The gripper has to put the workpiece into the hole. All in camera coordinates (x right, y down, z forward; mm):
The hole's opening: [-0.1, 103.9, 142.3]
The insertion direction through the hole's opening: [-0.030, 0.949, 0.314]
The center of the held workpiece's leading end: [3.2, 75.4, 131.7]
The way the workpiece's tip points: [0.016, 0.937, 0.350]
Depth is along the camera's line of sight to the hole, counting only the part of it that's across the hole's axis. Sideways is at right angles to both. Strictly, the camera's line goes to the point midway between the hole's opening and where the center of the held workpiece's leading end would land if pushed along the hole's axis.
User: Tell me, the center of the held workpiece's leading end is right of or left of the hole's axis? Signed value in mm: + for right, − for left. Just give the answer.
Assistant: 2.5
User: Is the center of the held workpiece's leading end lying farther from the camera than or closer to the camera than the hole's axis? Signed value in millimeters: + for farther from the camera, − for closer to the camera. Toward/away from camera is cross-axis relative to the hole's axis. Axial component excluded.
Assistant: -0.9
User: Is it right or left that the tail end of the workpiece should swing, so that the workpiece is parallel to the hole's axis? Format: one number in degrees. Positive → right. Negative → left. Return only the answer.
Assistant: 2
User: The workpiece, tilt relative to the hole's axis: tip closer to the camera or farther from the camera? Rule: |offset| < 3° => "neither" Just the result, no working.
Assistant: neither
